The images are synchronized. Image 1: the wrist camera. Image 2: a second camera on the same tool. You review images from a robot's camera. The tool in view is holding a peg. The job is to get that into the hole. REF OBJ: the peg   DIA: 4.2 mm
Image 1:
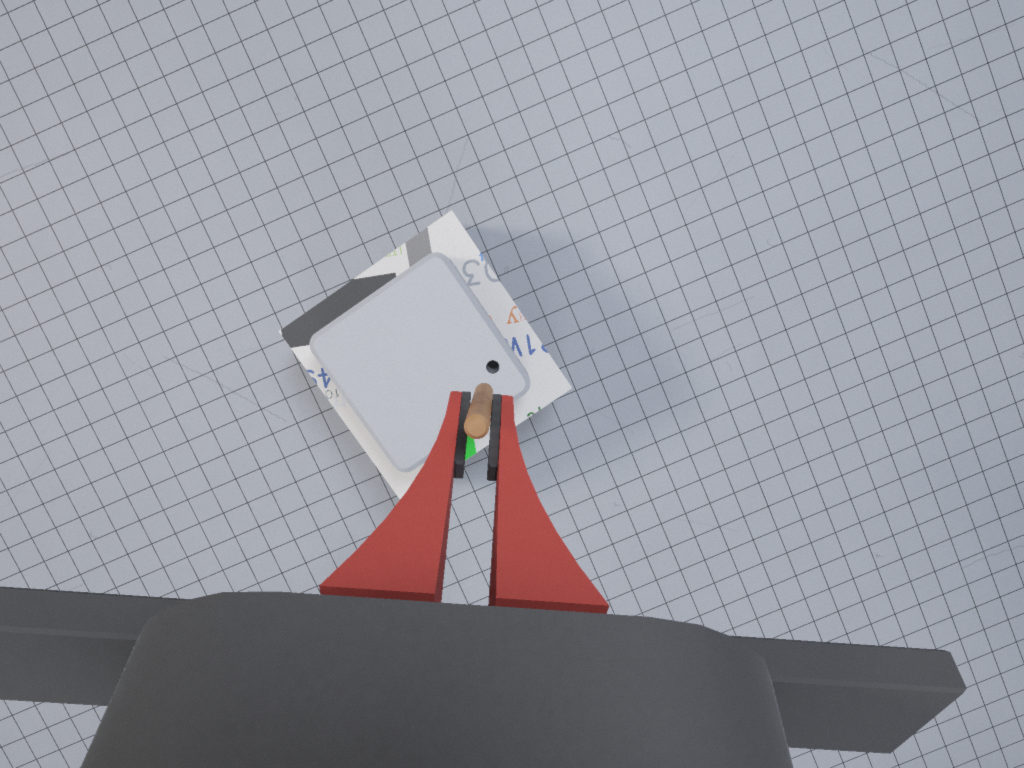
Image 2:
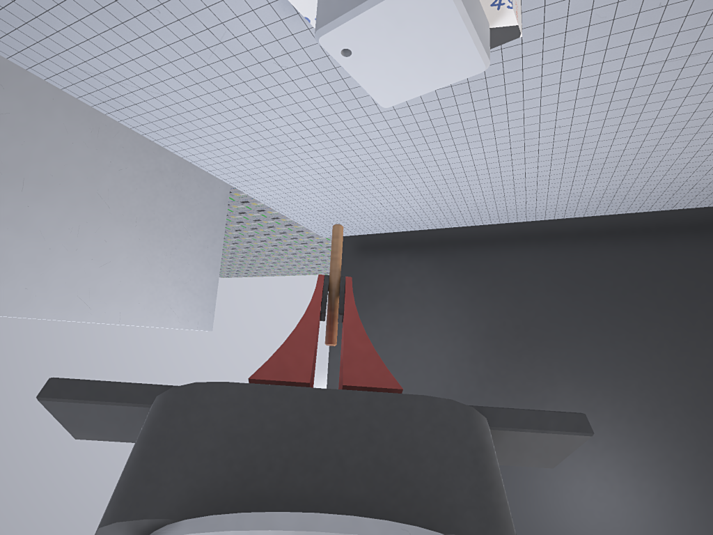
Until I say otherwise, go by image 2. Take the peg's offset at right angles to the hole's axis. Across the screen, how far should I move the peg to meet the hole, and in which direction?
1 mm to the left
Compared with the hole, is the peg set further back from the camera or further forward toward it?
Further back
